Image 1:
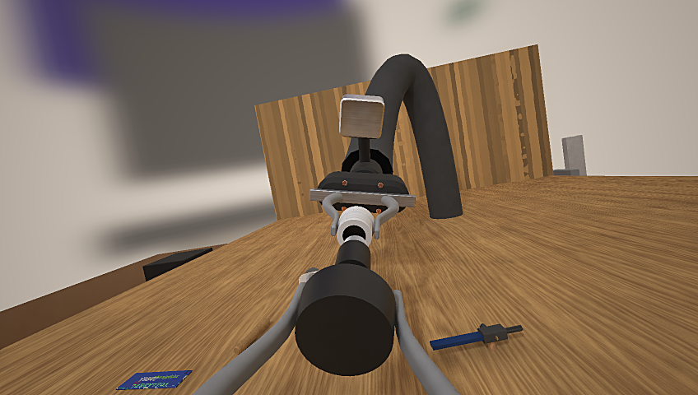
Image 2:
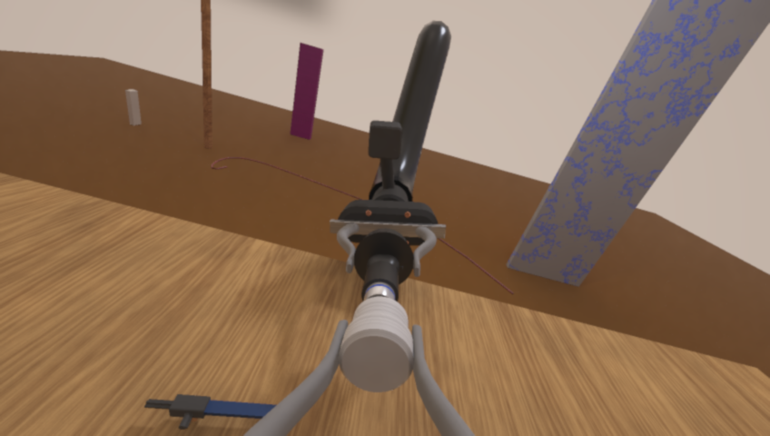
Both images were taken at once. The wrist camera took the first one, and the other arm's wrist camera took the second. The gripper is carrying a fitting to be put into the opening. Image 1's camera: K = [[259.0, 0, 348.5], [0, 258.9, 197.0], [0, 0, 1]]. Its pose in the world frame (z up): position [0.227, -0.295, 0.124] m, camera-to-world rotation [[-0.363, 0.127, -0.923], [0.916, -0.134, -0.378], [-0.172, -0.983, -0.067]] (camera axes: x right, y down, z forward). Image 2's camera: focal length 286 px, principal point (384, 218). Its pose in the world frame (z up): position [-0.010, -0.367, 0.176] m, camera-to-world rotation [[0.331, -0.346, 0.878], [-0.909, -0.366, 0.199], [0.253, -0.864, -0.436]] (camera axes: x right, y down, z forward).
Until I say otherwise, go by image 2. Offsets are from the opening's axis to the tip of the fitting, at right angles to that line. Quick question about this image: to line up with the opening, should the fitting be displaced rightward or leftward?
It should be displaced rightward.
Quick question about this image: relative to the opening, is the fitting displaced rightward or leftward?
It's displaced leftward.
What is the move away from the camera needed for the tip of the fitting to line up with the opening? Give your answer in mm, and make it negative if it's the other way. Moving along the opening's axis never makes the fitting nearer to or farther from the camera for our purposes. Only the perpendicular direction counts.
-1
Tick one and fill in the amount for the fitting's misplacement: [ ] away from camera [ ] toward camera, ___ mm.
Away from camera, 1 mm
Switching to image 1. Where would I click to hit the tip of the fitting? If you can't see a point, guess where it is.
(355, 246)
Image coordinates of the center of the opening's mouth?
(354, 236)
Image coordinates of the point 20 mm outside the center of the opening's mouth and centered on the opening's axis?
(351, 251)
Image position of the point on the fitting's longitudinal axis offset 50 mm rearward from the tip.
(348, 302)
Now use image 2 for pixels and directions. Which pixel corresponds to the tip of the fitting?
(378, 307)
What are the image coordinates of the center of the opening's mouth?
(380, 321)
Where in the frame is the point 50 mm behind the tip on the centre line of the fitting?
(383, 262)
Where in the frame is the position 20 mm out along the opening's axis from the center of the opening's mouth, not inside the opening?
(383, 295)
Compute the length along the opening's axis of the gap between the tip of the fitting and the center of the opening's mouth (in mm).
11 mm
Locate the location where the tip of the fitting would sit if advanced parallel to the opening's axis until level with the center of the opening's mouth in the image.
(376, 323)
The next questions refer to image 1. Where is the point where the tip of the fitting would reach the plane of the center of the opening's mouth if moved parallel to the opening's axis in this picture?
(356, 238)
